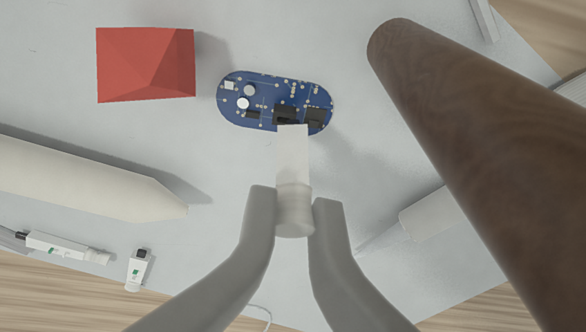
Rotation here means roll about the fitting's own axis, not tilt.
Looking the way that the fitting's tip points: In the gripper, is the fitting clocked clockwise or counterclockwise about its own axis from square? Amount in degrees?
counterclockwise, 18°
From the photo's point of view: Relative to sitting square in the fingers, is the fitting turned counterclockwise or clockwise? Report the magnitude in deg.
counterclockwise, 18°
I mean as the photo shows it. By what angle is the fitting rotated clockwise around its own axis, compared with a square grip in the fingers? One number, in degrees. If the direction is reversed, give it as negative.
-18
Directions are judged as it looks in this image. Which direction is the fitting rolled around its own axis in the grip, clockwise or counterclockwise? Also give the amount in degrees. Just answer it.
counterclockwise, 18°
